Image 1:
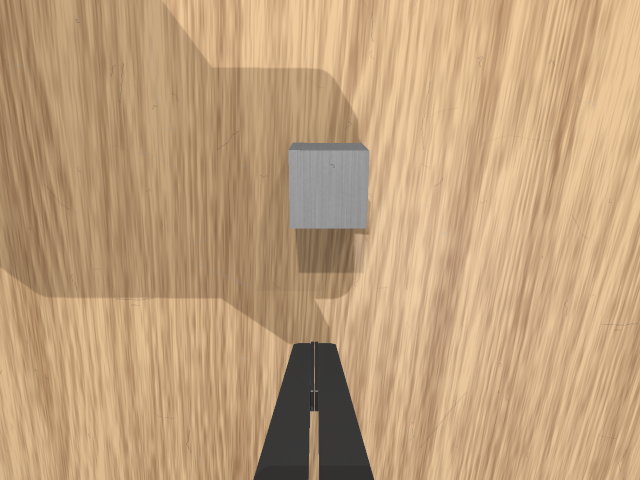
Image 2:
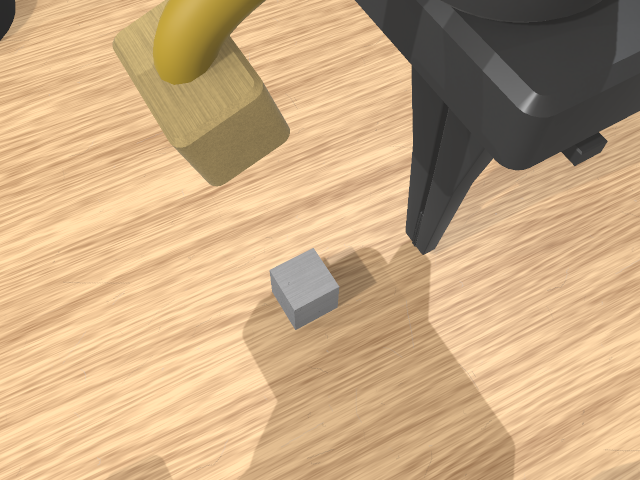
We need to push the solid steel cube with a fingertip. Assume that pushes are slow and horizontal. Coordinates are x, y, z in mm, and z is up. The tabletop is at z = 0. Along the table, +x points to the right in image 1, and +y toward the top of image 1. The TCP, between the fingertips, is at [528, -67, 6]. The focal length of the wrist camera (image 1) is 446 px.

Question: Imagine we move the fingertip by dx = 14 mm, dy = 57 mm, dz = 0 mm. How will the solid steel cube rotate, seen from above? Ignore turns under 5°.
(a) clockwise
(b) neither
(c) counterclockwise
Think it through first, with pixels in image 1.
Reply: The push goes from [314, 350] to [357, 191].
In image 1, it goes mostly up.
The center of mass is at [327, 183].
The push's line passes right of the center of mass.
Pushing up, right of the center of mass, turns it counterclockwise.
Answer: c

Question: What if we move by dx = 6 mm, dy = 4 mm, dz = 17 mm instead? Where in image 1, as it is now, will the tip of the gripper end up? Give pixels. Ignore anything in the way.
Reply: [333, 369]

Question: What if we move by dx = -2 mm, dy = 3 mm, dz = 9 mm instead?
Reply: [308, 358]

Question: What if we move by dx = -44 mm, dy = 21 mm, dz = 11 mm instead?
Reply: [174, 310]

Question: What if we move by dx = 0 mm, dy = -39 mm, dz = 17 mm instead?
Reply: [314, 476]

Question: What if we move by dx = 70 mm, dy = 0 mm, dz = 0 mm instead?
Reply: [512, 349]

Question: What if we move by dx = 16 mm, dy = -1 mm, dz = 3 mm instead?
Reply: [361, 356]
